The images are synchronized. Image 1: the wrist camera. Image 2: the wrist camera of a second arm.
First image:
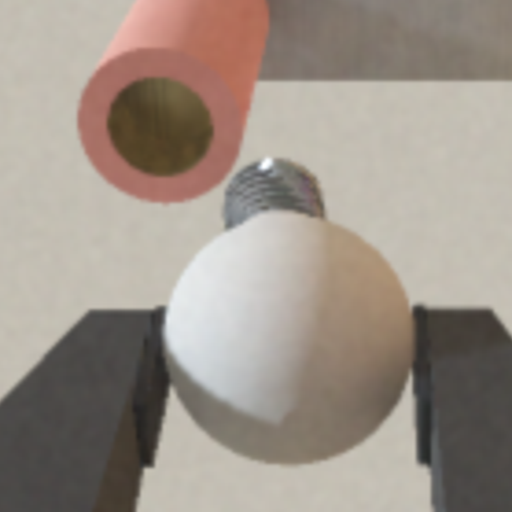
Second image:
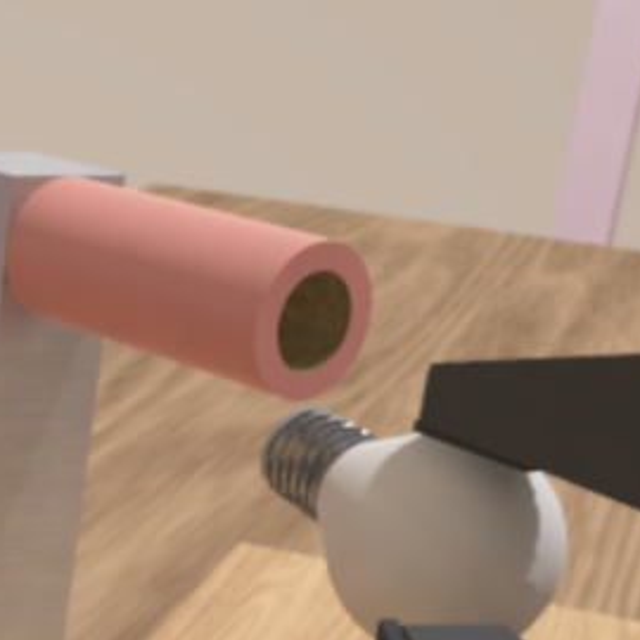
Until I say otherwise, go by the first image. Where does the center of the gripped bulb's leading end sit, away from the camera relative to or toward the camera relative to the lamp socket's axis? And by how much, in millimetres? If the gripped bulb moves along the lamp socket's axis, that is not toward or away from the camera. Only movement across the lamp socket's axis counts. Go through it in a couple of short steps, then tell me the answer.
The first image: leading end at [272, 199], lamp socket at [160, 127]
The second image: leading end at [299, 449], lamp socket at [314, 322]
Let g be the gap along the axis, d the offset away from the first image's camera, and s the offset to the right in the first image
s ≈ 15.0 mm
In the first image it looks 2.6 mm out along the axis: 0.38 g + 0.92 d - 0.12 s = 2.6
In the second image it looks 3.1 mm out along the axis: 0.75 g - 0.66 d - 0.04 s = 3.1
Solving: g = 6.7 mm, d = 2.0 mm
So: Away, 2.0 mm

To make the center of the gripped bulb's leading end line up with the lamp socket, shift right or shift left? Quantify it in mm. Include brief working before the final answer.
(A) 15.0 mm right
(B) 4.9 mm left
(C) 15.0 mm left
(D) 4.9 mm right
Leading end at [272, 199], lamp socket at [160, 127]
Gap along the axis ≈ 6.7 mm
Pushed straight in, it lands at [276, 177]
Its miss has a component of 124.7 px right
Scale that way ≈ 8.3 px/mm
Offset = 124.7 / 8.3 = 15.0 mm
So: C

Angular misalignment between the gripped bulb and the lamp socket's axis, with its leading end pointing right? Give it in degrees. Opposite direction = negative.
-9

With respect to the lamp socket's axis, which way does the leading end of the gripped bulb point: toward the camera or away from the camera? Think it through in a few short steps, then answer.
Leading end at [272, 199]
30 mm back along its center line: [292, 358]
If it were straight, that would be at [253, 322]
The difference has a component of 28.0 px away from the camera
At about 8.82 px/mm, that's 28.0 / 8.82 = 3.2 mm
Its back end leans asin(3.2 / 30) = 6° that way, so its leading end points toward the camera
So: Toward
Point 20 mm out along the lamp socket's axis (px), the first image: [133, 193]
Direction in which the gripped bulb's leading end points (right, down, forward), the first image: [-0.13, -0.60, 0.79]
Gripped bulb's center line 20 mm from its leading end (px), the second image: [403, 518]
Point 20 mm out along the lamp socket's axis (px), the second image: [442, 359]
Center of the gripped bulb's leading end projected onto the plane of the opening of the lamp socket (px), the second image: [259, 434]

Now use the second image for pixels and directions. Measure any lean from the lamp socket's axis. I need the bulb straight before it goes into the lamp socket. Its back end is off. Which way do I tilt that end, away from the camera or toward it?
Away from the camera.

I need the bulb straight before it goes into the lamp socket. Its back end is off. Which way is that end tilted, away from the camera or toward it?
Toward the camera.
